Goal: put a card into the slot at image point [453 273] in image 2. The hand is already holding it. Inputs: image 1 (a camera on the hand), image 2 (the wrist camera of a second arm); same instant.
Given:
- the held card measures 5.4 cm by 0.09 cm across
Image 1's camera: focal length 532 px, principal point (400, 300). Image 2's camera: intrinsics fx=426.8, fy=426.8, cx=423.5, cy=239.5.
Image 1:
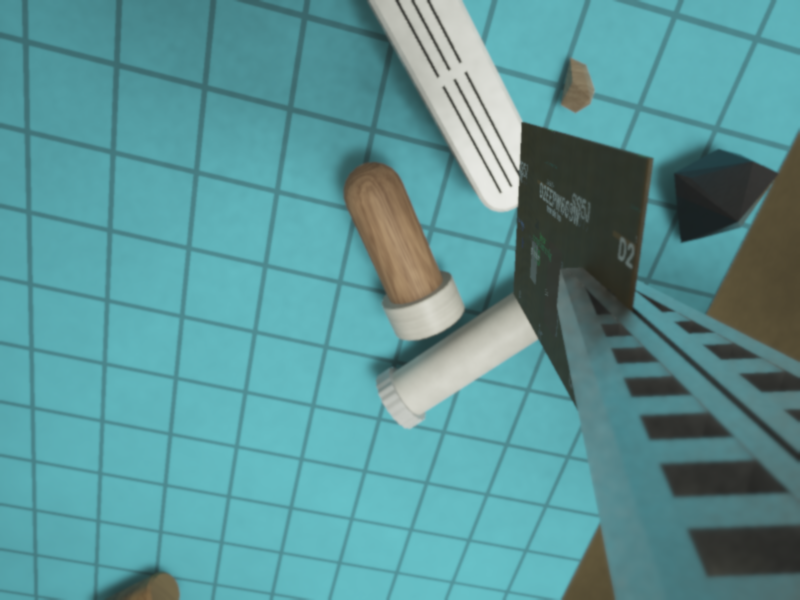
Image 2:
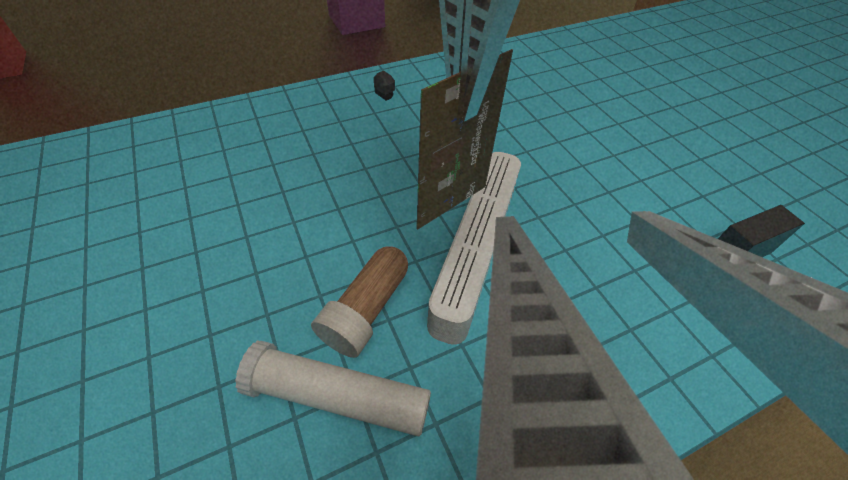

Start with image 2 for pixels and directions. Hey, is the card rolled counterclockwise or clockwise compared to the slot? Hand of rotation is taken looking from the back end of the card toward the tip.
clockwise
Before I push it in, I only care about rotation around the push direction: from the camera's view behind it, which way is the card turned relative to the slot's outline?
Clockwise
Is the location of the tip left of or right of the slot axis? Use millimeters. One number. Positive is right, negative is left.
-6.2
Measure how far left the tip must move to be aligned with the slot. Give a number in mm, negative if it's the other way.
-6.2
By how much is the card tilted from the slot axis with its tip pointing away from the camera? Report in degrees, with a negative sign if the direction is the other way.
-1
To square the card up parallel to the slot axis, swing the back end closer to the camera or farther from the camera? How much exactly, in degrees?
1 deg closer
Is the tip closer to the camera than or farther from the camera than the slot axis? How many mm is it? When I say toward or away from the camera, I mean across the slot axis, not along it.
11.4 mm closer
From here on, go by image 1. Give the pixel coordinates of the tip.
(518, 212)
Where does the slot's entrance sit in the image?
(473, 141)
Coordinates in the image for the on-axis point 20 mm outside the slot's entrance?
(479, 146)
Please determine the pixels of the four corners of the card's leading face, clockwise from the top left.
(520, 126), (523, 126), (516, 289), (513, 289)
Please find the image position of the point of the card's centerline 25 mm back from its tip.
(537, 233)
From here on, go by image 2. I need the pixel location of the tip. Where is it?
(452, 207)
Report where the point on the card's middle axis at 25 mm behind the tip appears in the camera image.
(456, 175)
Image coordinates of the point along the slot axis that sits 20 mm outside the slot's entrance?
(455, 258)
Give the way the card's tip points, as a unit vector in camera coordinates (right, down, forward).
[-0.03, 0.63, 0.78]
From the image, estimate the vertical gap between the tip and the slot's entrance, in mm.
85.1
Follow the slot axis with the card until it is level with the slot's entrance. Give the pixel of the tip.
(443, 285)
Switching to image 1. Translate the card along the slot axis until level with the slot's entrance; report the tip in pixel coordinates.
(478, 170)
